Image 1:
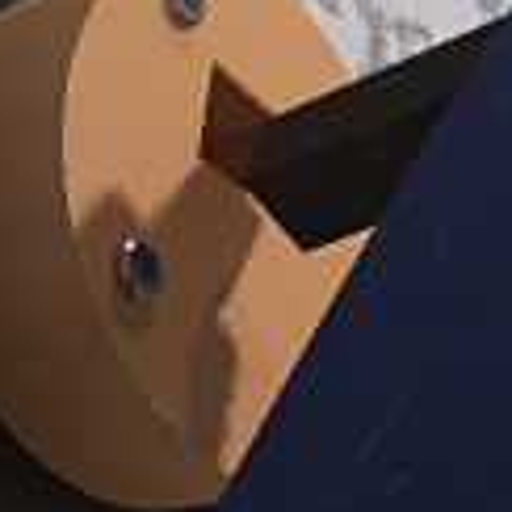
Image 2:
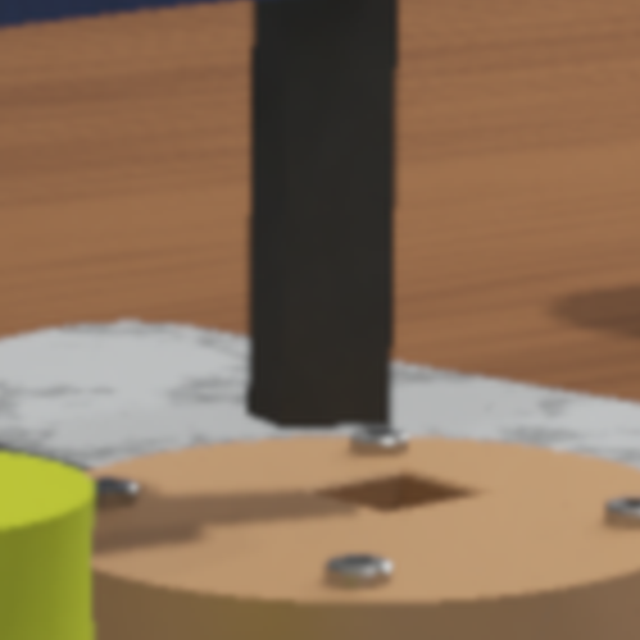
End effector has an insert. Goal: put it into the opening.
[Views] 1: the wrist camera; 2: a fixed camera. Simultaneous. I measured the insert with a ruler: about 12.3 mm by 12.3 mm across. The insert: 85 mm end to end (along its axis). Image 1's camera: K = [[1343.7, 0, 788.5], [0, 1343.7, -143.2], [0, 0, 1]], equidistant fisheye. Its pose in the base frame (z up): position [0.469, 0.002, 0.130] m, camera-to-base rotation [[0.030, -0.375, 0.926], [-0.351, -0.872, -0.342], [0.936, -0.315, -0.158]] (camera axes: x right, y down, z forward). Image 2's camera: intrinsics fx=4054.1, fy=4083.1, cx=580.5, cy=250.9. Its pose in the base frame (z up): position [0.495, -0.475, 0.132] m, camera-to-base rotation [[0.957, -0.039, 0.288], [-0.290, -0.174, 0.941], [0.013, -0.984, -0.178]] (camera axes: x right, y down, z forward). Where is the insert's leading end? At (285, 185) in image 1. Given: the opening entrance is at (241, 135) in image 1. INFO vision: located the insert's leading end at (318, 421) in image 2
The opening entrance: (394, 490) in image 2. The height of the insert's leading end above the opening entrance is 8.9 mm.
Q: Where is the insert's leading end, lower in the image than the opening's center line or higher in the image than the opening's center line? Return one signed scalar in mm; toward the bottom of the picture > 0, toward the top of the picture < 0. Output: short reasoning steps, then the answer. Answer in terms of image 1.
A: Leading end at (285, 185), opening at (241, 135)
Gap along the axis ≈ 8.9 mm
Pushed straight in, it lands at (229, 200)
Its miss has a component of 59.2 px toward the bottom of the picture
Scale that way ≈ 7.93 px/mm
Offset = 59.2 / 7.93 = 7.5 mm
Answer: +7.5
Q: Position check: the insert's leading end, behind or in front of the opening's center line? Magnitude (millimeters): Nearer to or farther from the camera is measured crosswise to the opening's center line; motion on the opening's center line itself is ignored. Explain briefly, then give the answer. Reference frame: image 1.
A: Image 1: leading end at (285, 185), opening at (241, 135)
Image 2: leading end at (318, 421), opening at (394, 490)
Let g be the gap along the axis, d the offset away from image 1's camera, and s the offset downward in image 1
s ≈ 7.5 mm
In image 1 it looks 3.3 mm out along the axis: 0.82 g + 0.57 d - 0.01 s = 3.3
In image 2 it looks -8.1 mm across the axis (right is positive): 0.98 d - 0.21 s = -8.1
Solving: g = 8.7 mm, d = -6.7 mm
Answer: In front, 6.7 mm
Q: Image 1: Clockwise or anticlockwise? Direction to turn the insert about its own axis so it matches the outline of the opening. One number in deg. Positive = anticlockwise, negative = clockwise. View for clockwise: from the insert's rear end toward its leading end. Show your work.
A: Across its leading end, its midline runs from (255, 149) to (314, 220)
Matched to the opening, that would run from (252, 162) to (317, 207)
So it's rolled about 20° clockwise
Answer: +20
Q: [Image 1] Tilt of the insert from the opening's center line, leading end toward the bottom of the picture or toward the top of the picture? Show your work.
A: Leading end at (285, 185)
20 mm back along its center line: (416, 131)
If it were straight, that would be at (422, 147)
The difference has a component of 16.7 px toward the top of the picture
At about 8.69 px/mm, that's 16.7 / 8.69 = 1.9 mm
Its rear end leans asin(1.9 / 20) = 5° that way, so its leading end points toward the bottom of the picture
Answer: Down
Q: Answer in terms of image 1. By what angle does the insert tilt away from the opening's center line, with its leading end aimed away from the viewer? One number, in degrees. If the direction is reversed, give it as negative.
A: +1
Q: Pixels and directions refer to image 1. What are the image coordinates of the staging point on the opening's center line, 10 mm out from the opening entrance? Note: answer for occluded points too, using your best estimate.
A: (302, 117)
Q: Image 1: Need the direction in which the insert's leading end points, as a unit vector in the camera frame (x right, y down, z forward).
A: [-0.90, 0.40, 0.16]
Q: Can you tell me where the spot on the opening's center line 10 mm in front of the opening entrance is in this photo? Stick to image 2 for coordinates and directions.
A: (394, 399)
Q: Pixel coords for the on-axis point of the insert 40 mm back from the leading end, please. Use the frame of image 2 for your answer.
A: (324, 43)
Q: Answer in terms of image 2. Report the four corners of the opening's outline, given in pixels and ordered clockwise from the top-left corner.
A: (303, 488), (402, 469), (485, 492), (385, 512)
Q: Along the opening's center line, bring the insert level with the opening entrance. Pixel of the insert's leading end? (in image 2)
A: (318, 503)
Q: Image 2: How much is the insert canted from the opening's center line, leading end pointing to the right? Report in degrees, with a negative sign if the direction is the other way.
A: -1
